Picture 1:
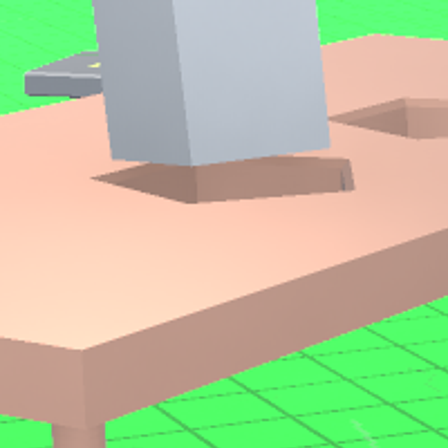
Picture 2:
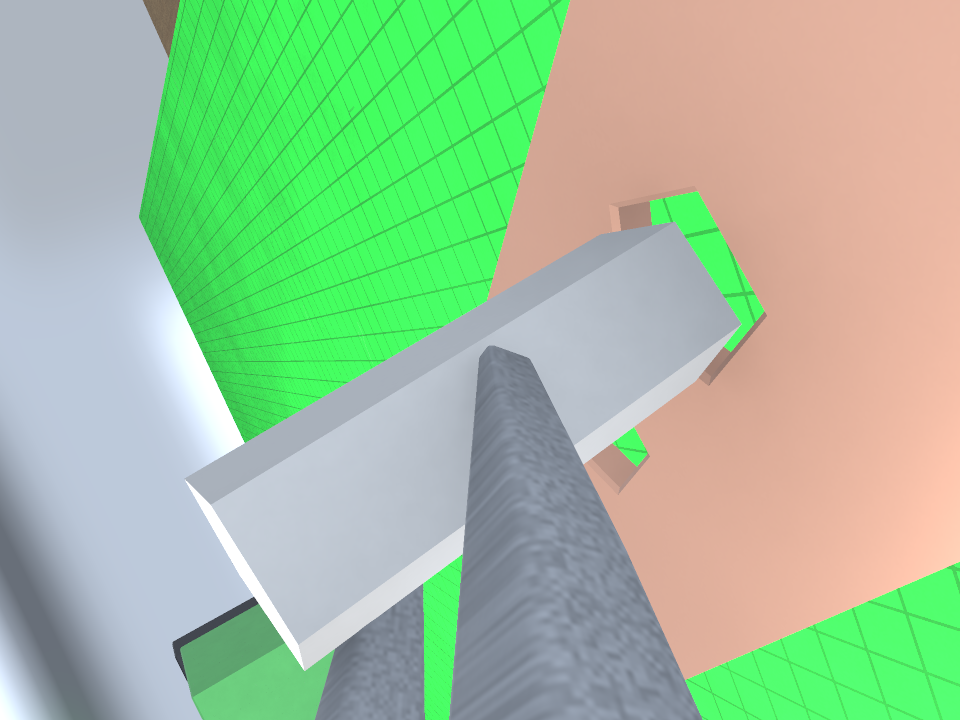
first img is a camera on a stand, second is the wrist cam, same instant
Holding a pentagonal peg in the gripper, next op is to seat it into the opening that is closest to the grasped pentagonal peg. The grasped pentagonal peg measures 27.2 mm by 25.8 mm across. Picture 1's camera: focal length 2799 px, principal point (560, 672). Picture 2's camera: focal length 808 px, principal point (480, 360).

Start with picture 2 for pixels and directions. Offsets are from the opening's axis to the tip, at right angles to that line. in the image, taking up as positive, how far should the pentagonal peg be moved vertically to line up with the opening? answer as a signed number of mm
+1 mm

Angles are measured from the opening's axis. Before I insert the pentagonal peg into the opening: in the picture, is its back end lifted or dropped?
Dropped

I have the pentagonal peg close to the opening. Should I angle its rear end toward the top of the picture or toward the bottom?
Top

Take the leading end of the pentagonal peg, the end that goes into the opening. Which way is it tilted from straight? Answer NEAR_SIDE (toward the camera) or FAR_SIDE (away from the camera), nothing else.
FAR_SIDE

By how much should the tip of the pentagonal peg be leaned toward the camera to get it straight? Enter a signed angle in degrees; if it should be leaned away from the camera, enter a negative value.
2°

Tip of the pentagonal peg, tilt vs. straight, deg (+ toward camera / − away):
-2°
